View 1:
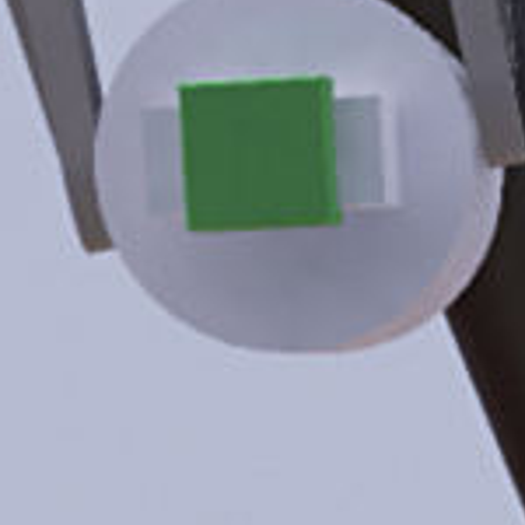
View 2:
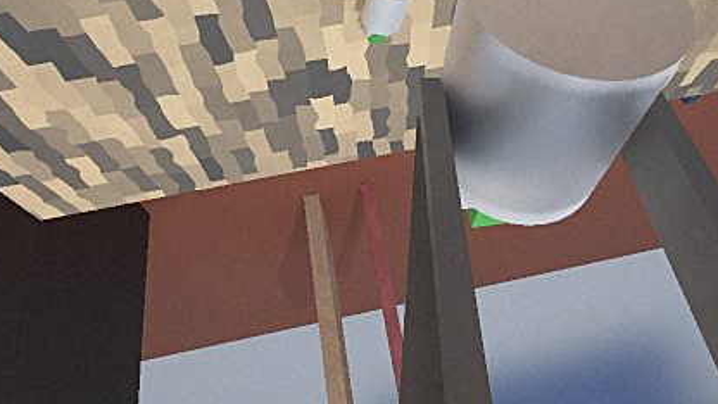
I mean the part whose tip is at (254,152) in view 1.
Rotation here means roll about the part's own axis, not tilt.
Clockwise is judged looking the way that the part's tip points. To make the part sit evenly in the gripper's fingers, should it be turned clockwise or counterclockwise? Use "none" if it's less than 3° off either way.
clockwise
